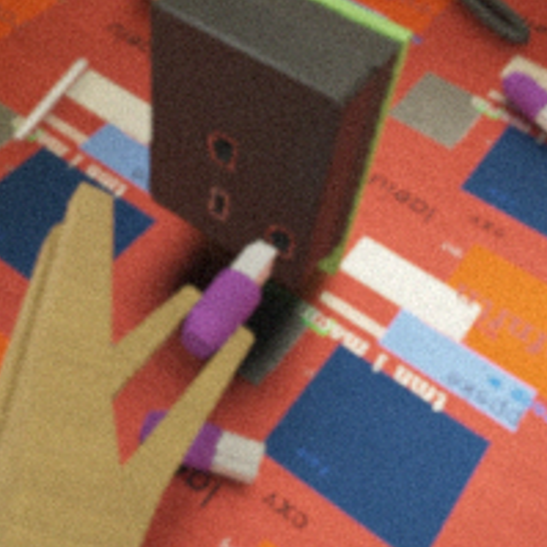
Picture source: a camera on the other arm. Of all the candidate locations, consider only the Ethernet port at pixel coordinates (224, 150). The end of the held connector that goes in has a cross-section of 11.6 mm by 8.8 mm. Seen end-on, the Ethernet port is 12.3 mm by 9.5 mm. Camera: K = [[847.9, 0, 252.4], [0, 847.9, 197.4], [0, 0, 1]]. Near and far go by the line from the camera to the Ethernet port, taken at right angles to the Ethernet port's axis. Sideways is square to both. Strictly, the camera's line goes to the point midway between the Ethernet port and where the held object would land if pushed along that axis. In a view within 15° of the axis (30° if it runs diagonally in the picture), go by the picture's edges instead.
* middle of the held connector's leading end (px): [264, 256]
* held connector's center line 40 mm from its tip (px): [198, 341]
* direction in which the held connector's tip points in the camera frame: [0.49, -0.57, 0.66]
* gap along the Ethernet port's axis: 17.0 mm
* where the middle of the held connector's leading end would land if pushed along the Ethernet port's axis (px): [292, 223]
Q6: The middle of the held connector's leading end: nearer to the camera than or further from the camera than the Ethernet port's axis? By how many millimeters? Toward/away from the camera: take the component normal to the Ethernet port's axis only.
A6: further, 3.8 mm
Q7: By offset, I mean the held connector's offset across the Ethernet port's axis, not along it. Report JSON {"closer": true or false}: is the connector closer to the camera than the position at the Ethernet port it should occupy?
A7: {"closer": false}
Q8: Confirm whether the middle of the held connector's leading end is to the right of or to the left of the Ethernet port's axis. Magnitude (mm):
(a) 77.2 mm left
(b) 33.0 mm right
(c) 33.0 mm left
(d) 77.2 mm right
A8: b
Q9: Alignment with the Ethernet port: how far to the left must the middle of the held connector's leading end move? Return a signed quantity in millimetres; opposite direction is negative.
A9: 33.0
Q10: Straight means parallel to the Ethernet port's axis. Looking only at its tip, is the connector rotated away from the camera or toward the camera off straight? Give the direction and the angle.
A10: Away from the camera, 6°
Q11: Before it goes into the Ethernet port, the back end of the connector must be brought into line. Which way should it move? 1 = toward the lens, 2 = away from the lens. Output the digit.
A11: 2
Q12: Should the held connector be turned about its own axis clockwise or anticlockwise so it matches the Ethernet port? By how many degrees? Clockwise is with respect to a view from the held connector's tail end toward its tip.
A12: Unclear from this view: probably between 20° clockwise and 12° anticlockwise. I'd look again from closer, or from another side.
